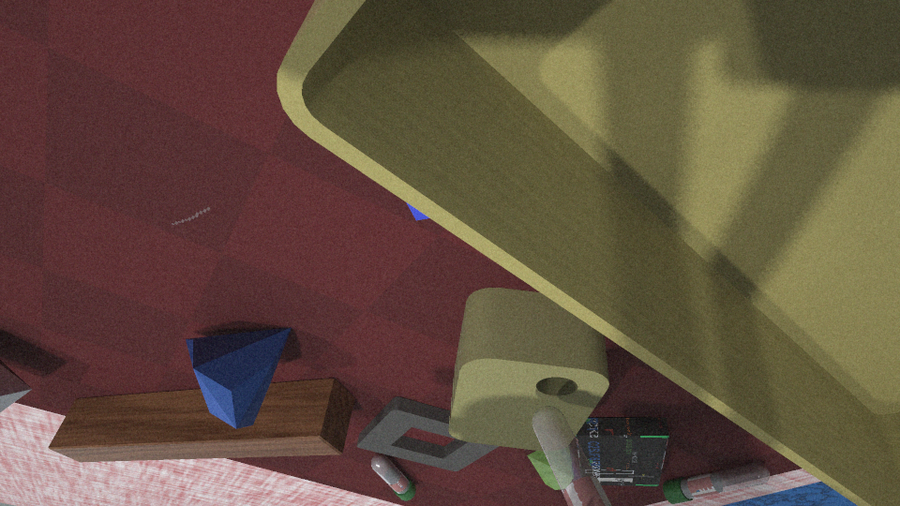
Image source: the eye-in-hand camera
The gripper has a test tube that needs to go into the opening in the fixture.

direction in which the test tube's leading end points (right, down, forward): [-0.24, -0.53, 0.81]
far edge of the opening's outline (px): (556, 395)
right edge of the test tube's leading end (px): (549, 408)
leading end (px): (542, 410)
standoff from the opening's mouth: 0.69 cm
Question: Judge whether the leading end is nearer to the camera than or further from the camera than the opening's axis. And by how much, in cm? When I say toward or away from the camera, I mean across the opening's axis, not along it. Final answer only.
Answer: nearer, 0.09 cm
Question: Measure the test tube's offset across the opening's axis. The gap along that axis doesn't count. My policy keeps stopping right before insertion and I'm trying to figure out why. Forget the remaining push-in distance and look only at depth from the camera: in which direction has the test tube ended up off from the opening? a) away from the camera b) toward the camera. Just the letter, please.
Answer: b
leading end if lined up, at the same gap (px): (557, 412)
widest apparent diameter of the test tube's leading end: 15 px
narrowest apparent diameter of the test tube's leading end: 9 px
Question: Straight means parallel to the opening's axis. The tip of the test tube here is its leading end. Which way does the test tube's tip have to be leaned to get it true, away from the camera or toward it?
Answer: Toward
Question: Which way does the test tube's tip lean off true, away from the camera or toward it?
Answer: Away
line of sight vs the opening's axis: 64 deg
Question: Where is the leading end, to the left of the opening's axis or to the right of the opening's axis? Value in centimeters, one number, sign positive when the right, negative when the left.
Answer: -0.36
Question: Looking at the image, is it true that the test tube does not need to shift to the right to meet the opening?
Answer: No
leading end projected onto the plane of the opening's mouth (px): (542, 384)
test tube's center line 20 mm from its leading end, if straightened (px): (544, 494)
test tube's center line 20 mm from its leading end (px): (577, 480)
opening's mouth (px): (556, 386)
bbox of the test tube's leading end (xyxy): [535, 405, 549, 415]
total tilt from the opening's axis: 26 deg
